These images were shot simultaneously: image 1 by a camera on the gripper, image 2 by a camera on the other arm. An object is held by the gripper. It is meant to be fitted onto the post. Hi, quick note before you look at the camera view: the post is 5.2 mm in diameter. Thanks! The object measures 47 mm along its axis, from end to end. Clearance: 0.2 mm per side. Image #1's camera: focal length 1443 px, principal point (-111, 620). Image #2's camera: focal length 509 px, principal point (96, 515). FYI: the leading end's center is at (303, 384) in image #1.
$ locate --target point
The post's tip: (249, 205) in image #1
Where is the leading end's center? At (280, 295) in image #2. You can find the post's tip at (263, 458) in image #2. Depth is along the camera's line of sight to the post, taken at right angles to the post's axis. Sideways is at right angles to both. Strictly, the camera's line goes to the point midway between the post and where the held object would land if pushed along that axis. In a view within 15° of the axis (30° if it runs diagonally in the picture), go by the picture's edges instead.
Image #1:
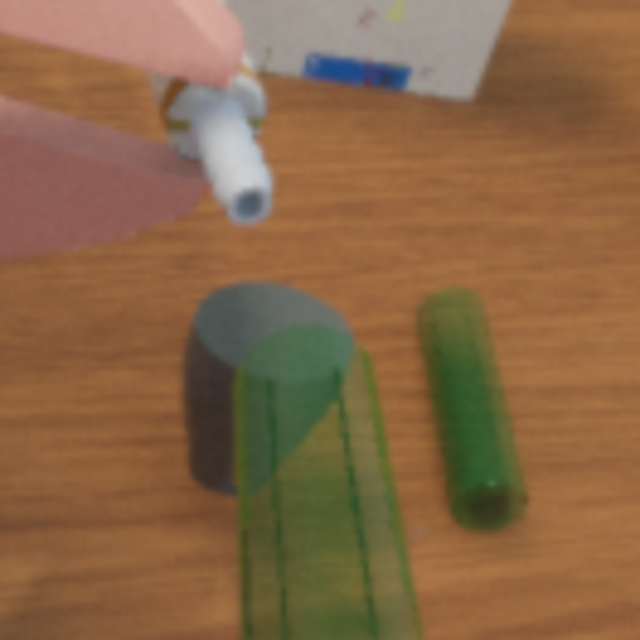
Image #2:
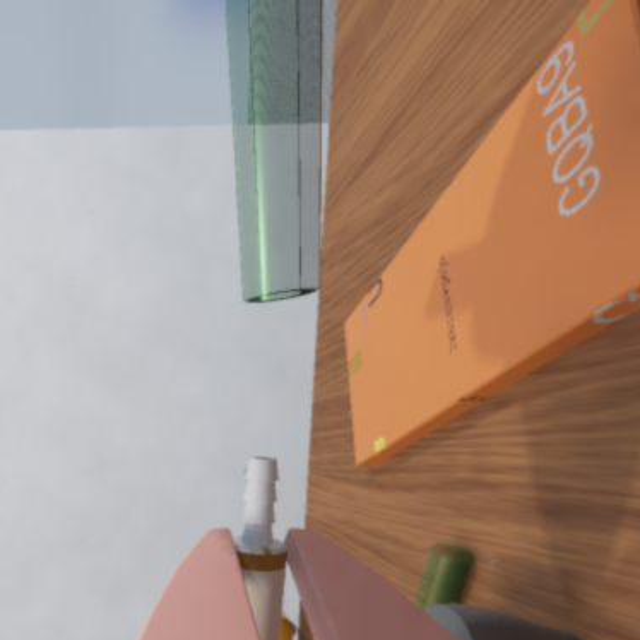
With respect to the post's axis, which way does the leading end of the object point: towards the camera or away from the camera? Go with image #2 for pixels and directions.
Away
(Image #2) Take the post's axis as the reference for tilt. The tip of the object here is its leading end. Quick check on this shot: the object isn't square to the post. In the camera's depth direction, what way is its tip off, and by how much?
Away from the camera, 16.4°
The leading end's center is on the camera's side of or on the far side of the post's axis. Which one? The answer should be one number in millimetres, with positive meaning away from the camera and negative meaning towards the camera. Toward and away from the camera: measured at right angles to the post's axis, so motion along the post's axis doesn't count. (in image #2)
-1
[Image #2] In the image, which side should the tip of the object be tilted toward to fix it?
Left
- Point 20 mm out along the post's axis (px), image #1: (304, 346)
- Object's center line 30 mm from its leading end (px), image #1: (327, 611)
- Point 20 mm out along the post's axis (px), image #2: (273, 326)
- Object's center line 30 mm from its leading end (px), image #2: (273, 32)
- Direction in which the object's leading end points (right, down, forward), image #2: [0.19, 0.87, 0.45]
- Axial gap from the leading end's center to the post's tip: 24 mm
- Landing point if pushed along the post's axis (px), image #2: (267, 459)
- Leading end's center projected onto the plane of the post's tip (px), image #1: (237, 209)
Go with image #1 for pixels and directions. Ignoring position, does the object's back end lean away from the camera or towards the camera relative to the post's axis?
Towards
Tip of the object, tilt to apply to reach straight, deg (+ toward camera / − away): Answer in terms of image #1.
16.2°
